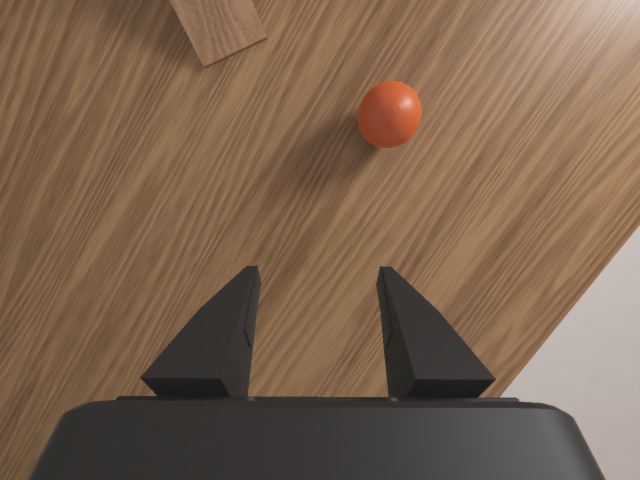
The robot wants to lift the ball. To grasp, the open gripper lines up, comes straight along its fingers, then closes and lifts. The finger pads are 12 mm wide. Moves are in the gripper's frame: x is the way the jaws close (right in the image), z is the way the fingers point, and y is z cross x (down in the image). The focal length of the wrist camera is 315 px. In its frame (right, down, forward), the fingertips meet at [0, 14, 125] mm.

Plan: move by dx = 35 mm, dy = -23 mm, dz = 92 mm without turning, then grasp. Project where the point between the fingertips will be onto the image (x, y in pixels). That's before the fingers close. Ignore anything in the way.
[383, 118]

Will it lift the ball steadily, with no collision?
Yes.
